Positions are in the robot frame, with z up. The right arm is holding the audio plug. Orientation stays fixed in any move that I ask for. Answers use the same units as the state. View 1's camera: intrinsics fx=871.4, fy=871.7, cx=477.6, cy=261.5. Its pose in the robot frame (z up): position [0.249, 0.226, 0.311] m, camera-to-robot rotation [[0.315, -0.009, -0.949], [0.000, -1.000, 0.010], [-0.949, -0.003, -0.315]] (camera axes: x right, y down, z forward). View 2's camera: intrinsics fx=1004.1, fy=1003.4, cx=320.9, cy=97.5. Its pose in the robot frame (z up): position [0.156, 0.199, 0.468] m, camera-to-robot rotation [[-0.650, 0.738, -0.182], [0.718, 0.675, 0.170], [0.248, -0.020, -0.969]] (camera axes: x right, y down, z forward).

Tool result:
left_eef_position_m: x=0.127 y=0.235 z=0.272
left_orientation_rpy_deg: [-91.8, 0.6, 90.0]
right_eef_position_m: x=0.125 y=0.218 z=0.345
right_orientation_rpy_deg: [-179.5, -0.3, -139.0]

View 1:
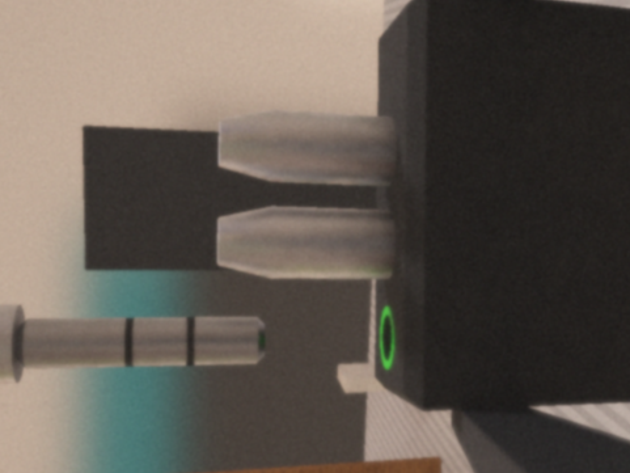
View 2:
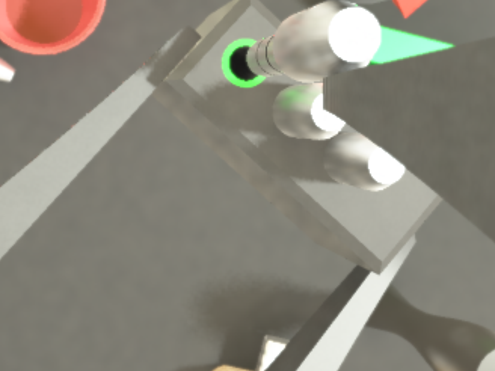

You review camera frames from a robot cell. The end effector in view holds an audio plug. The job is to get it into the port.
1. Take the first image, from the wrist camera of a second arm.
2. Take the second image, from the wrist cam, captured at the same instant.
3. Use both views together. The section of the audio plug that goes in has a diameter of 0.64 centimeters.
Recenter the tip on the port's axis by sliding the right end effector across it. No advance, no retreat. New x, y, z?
x=0.125 y=0.218 z=0.345
